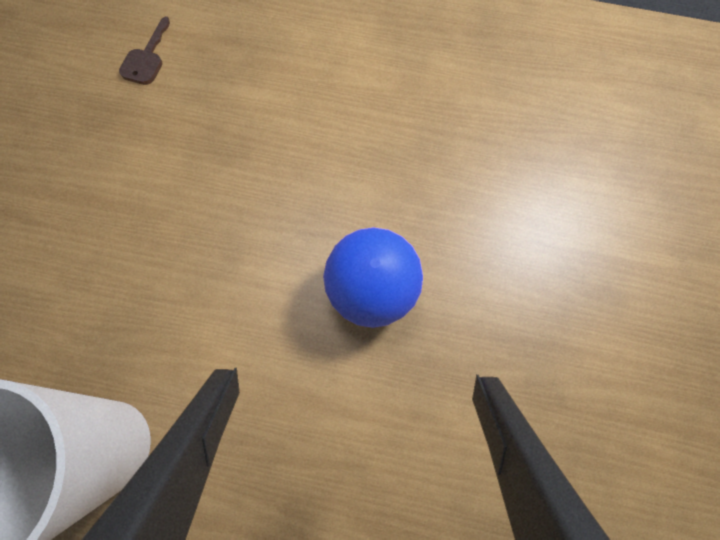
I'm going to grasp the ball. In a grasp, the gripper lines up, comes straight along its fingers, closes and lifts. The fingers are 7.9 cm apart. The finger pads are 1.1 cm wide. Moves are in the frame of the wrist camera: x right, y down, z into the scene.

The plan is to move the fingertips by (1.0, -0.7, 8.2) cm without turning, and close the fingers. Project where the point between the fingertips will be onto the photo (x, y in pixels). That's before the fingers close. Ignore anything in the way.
(375, 327)

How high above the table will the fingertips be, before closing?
2.7 cm

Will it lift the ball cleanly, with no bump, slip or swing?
No

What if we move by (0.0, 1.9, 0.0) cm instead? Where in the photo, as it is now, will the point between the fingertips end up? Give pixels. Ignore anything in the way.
(356, 439)

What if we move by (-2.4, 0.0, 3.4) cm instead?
(299, 361)
